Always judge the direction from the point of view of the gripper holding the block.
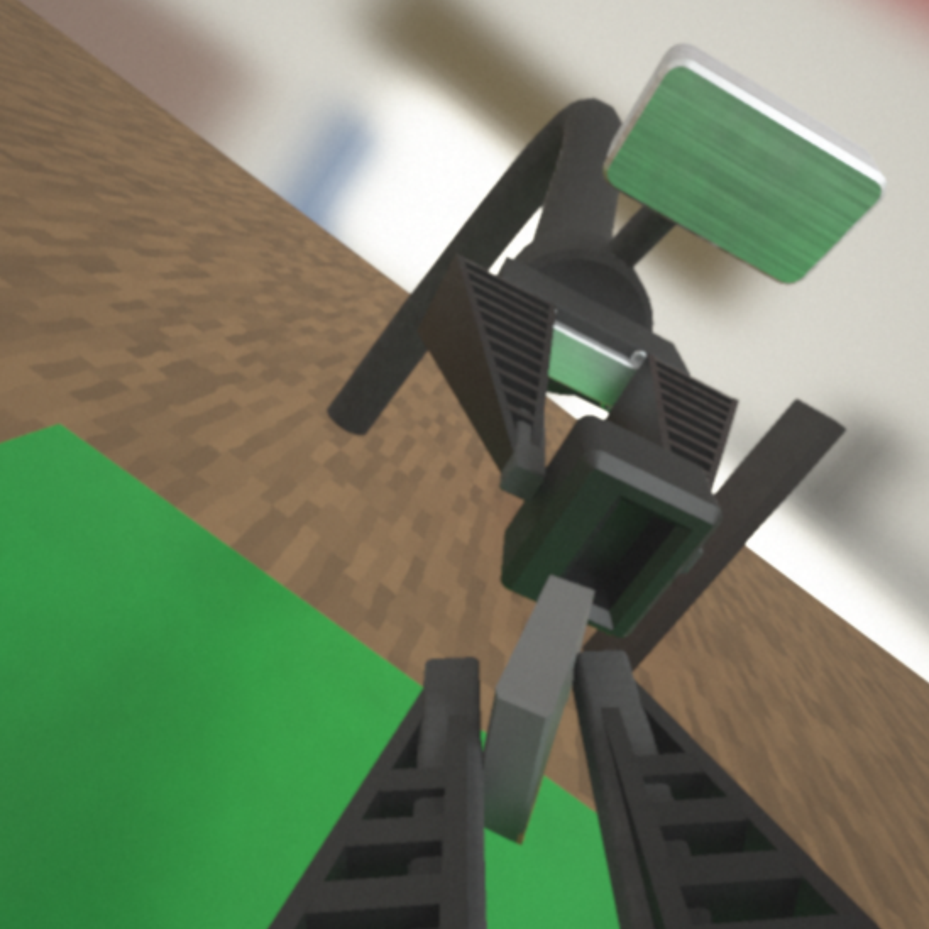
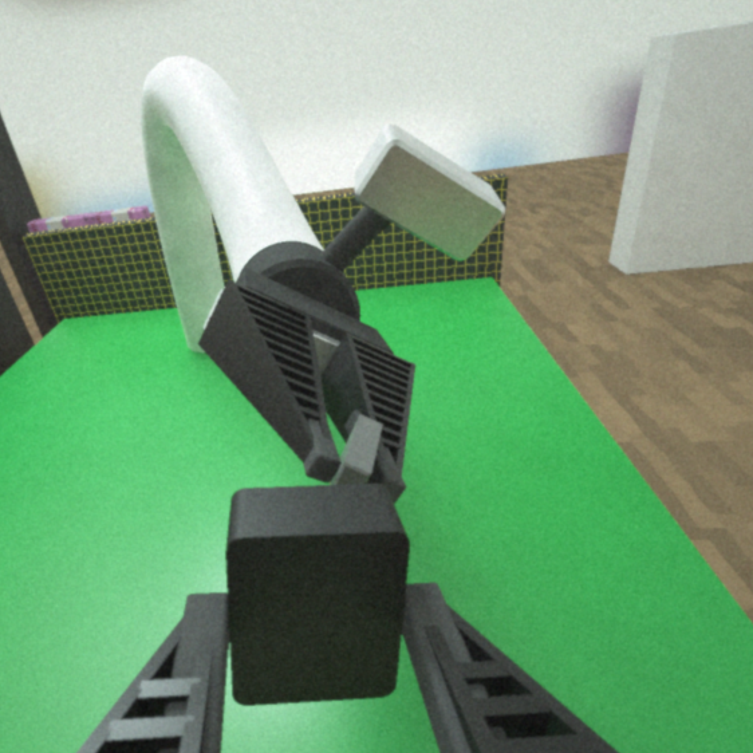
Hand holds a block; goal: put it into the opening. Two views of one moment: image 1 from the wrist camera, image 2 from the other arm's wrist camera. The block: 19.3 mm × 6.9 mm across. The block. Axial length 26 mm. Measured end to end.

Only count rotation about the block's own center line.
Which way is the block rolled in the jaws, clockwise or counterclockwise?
Clockwise

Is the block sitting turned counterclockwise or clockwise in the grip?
Clockwise
